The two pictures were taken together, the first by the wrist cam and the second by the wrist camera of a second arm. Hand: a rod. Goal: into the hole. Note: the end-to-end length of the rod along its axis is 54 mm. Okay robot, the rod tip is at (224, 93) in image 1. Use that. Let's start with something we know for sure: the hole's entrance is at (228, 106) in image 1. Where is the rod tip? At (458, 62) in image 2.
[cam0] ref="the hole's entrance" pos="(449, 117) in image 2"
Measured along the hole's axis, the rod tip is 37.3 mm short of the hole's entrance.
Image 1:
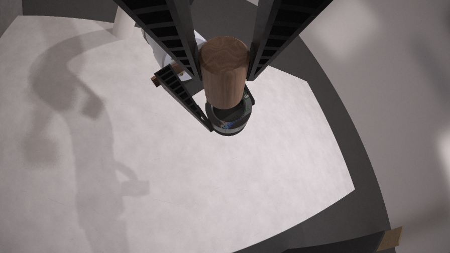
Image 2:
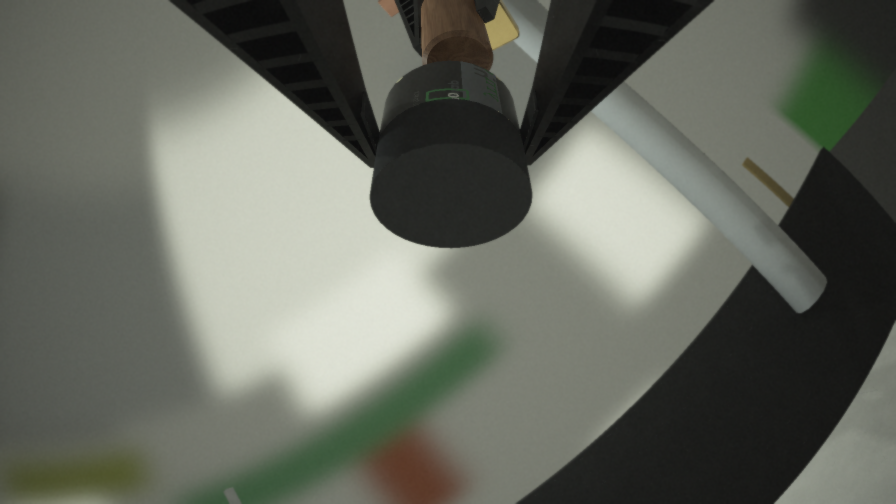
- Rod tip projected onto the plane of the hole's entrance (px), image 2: (461, 112)
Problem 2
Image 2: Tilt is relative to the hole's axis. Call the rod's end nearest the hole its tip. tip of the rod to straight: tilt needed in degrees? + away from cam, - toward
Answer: -4°
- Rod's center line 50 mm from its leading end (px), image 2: (450, 13)
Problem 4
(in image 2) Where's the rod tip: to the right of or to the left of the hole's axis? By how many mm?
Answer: Right, 4.3 mm
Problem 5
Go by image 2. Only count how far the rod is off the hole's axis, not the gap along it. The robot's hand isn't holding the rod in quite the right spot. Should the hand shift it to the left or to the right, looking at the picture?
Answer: It should shift it to the left.
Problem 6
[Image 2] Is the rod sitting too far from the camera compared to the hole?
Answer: No
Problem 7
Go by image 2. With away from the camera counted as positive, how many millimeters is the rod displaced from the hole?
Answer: -2.1 mm
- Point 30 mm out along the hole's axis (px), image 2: (448, 75)
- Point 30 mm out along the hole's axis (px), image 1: (229, 95)
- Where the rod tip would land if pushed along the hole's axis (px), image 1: (224, 106)
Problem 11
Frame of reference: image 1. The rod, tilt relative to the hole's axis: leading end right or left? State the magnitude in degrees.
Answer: 0°
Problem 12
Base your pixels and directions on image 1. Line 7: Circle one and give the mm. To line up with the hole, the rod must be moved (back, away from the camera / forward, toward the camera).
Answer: Back, away from the camera, 0.7 mm
